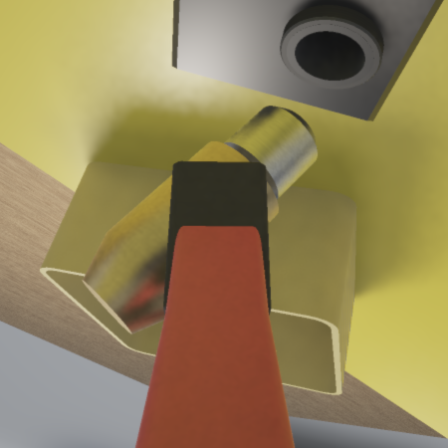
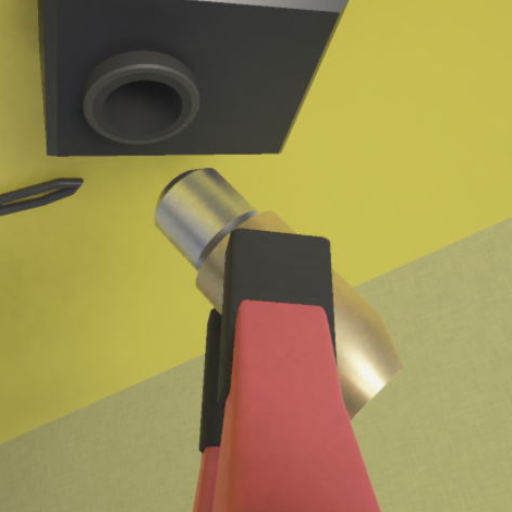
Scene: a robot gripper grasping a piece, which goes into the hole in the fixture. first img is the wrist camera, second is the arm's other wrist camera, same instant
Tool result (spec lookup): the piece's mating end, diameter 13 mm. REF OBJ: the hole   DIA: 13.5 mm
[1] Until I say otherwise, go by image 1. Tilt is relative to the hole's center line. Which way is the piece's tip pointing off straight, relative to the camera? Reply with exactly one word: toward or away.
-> toward
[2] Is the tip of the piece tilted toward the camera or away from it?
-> toward
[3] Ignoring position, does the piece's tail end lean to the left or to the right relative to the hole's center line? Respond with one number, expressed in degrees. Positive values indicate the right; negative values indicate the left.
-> -29
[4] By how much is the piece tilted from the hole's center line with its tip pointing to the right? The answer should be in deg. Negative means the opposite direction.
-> +29
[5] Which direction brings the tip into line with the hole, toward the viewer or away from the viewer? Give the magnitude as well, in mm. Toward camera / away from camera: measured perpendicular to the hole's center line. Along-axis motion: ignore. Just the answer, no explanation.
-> toward, 0.2 mm
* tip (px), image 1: (295, 128)
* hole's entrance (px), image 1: (329, 56)
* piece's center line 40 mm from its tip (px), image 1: (121, 293)
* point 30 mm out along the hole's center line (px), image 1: (301, 190)
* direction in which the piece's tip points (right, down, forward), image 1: [0.68, -0.62, 0.39]
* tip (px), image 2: (179, 191)
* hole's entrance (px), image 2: (143, 108)
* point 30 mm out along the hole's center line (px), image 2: (170, 259)
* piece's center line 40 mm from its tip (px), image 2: (361, 379)
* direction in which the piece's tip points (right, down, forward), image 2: [-0.68, -0.66, 0.31]
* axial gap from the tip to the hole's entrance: 18.1 mm
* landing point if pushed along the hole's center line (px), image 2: (162, 107)
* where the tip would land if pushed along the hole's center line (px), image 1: (312, 54)
